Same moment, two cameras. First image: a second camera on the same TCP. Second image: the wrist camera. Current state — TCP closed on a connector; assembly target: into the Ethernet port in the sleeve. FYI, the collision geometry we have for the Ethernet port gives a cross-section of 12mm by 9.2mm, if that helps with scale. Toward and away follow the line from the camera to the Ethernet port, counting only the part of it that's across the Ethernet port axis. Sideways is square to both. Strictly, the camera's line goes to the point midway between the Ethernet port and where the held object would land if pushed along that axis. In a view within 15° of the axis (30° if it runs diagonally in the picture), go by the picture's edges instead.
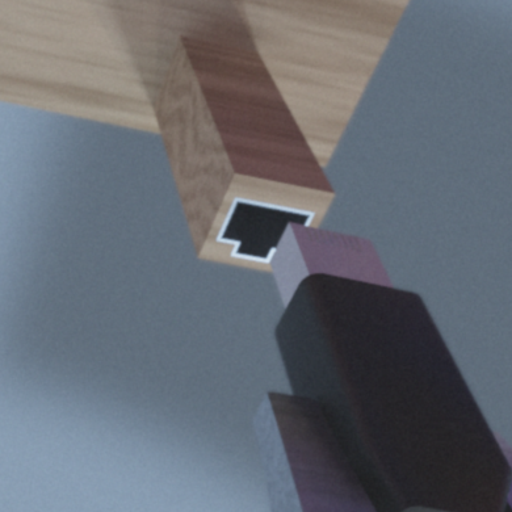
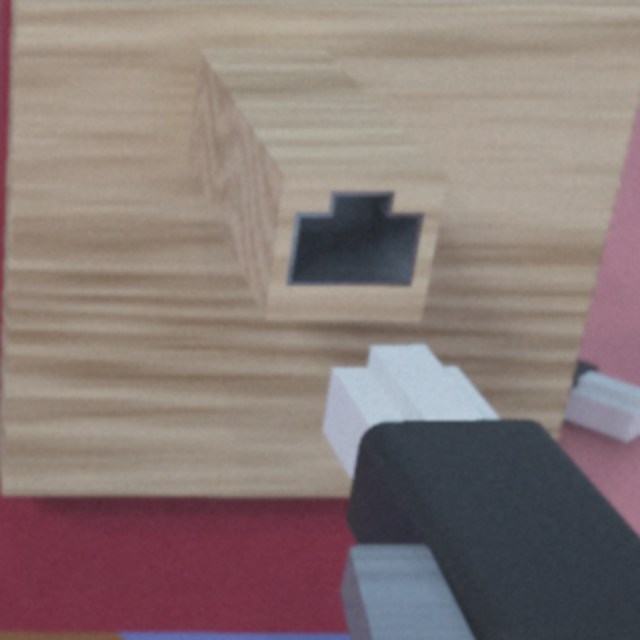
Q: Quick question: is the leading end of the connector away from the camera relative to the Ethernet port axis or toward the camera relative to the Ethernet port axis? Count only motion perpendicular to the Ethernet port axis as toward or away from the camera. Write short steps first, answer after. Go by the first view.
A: The first view: tip at (318, 249), Ethernet port at (264, 226)
The second view: tip at (388, 397), Ethernet port at (354, 249)
Let g be the gap along the axis, d the offset away from the first view's camera, and s the offset to the right in the first view
s ≈ 5.5 mm
In the first view it looks 5.8 mm out along the axis: 0.58 g + 0.81 d - 0.02 s = 5.8
In the second view it looks 13.3 mm out along the axis: 0.44 g - 0.9 d + 0.05 s = 13.3
Solving: g = 18.1 mm, d = -5.6 mm
=> toward
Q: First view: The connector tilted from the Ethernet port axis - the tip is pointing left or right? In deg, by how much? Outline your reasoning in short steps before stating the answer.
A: Tip at (318, 249)
30 mm back along its center line: (379, 396)
If it were straight, that would be at (389, 397)
The difference has a component of 8.8 px left
At about 9.45 px/mm, that's 8.8 / 9.45 = 0.9 mm
Its tail end leans asin(0.9 / 30) = 2° that way, so its tip points right
=> 2° right
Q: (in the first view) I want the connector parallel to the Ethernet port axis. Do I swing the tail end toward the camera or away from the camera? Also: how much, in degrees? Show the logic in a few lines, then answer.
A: Tip at (318, 249)
30 mm back along its center line: (379, 396)
If it were straight, that would be at (389, 397)
The difference has a component of 4.3 px toward the camera
At about 6.15 px/mm, that's 4.3 / 6.15 = 0.7 mm
Its tail end leans asin(0.7 / 30) = 1° that way, so its tip points away from the camera
=> 1° away
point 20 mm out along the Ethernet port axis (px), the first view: (296, 303)
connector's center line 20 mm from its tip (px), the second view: (464, 505)
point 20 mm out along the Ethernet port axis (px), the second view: (410, 328)
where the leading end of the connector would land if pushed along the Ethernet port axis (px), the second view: (341, 320)
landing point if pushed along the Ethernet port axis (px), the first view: (287, 183)
